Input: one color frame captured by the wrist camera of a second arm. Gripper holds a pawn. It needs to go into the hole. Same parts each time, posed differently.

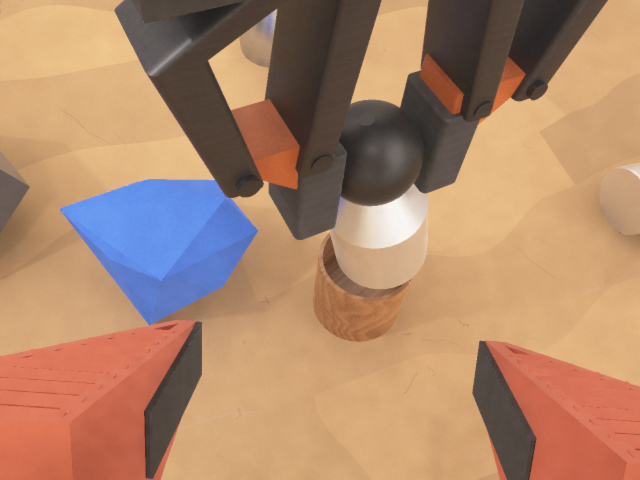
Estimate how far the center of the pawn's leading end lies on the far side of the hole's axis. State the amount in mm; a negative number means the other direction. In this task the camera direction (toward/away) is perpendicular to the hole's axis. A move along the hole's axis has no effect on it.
-2.9

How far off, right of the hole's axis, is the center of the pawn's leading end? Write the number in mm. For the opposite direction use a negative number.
3.3

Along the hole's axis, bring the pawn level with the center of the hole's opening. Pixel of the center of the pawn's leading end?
(375, 268)

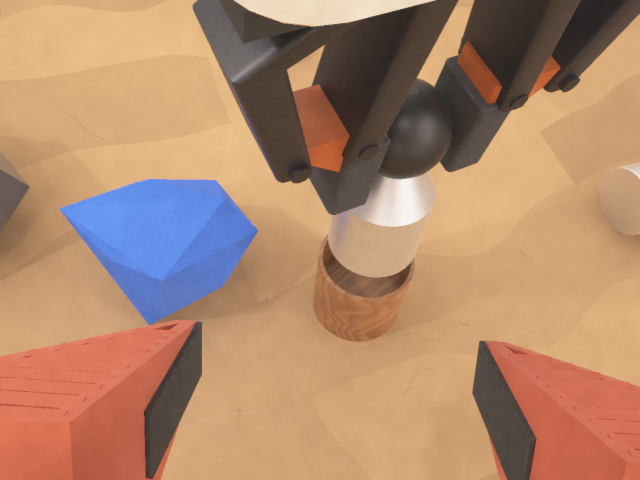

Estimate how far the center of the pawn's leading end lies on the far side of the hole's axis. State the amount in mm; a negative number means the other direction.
0.3

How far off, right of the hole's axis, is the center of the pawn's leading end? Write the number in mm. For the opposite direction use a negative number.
0.2

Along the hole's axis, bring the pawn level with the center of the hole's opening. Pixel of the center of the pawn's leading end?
(367, 258)

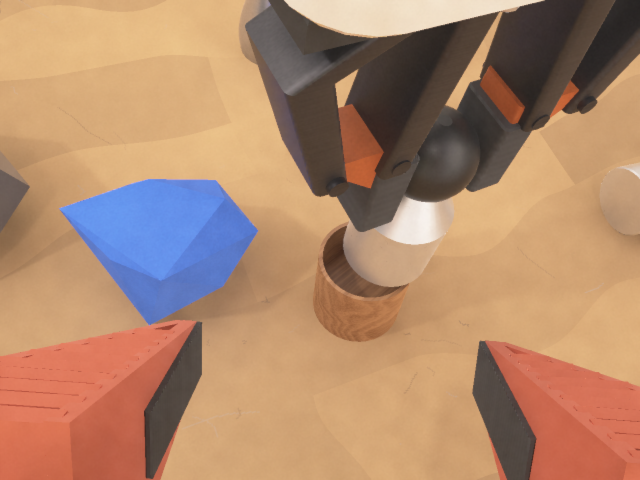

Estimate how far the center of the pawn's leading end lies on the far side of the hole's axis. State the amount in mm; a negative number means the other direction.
2.8

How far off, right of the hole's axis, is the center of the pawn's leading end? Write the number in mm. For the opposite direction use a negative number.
4.8

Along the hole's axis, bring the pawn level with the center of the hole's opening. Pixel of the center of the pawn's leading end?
(383, 255)

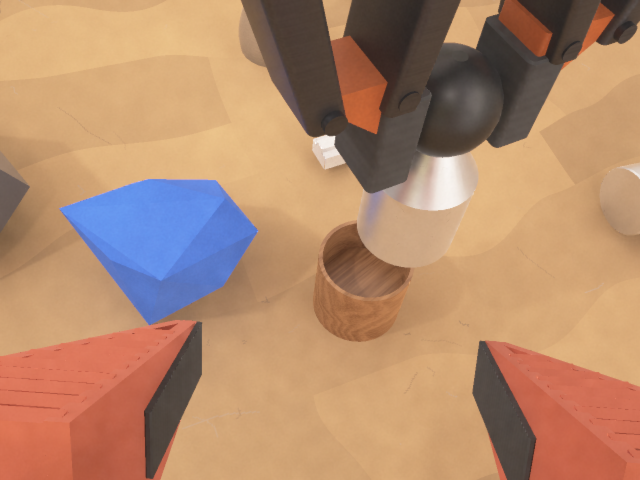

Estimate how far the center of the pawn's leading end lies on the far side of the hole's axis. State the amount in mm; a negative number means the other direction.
-2.3

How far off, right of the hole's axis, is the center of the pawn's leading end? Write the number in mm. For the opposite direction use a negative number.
8.1

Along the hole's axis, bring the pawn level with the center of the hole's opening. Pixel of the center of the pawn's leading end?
(390, 271)

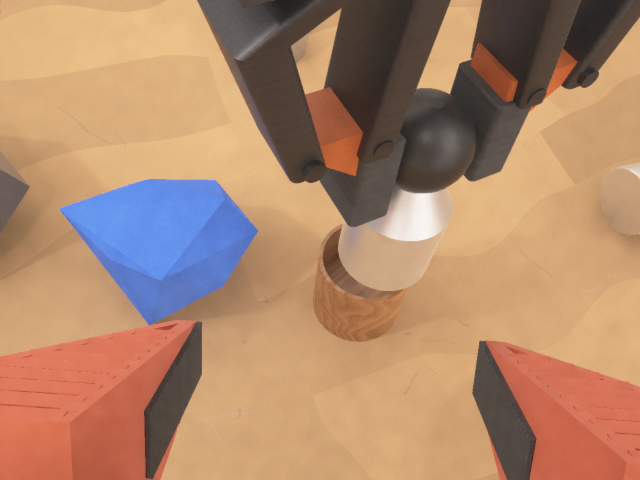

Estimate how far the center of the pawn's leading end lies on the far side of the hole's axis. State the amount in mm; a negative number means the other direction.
-3.9

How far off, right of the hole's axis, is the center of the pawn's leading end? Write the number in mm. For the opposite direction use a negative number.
4.2

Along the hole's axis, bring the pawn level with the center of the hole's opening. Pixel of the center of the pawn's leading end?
(377, 272)
